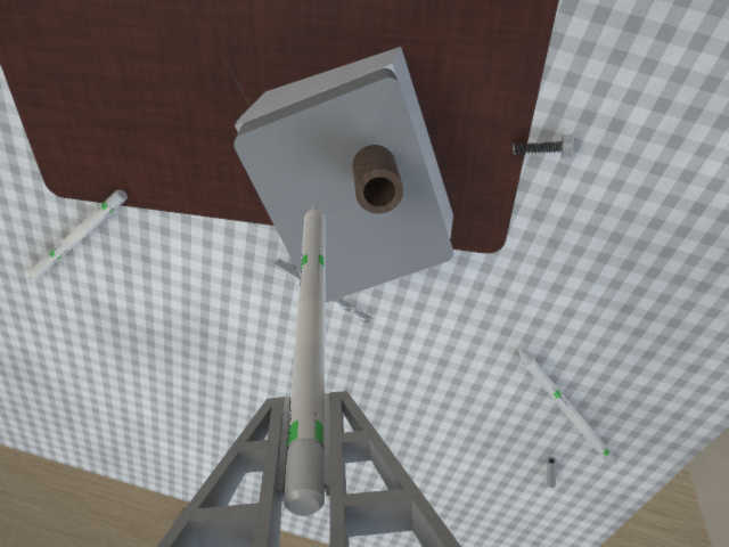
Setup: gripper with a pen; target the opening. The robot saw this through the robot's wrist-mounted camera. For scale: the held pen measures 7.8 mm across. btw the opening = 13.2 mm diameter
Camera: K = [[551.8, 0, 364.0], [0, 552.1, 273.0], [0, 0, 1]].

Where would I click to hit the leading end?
(315, 205)
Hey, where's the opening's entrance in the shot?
(379, 192)
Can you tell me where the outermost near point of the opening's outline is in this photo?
(378, 176)
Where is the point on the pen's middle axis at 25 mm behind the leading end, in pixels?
(314, 235)
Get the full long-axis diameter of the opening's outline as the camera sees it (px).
32
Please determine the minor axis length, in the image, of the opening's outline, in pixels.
29
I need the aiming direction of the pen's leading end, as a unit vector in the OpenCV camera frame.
[-0.06, -0.53, 0.85]
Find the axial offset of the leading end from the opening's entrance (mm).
9.9
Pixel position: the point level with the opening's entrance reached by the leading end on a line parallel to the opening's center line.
(315, 194)
